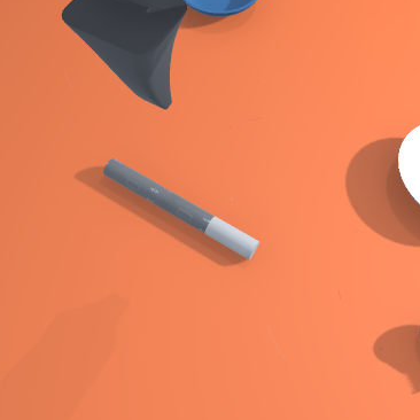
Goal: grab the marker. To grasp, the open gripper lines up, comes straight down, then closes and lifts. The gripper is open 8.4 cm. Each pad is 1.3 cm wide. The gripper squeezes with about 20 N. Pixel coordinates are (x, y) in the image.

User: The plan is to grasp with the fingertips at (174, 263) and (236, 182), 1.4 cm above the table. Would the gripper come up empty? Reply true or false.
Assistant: true
